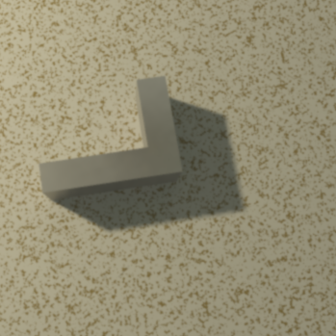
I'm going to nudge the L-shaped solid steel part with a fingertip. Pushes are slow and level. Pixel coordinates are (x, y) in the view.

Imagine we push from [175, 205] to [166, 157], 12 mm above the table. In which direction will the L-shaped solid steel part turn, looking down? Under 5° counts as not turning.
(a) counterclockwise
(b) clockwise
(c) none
a
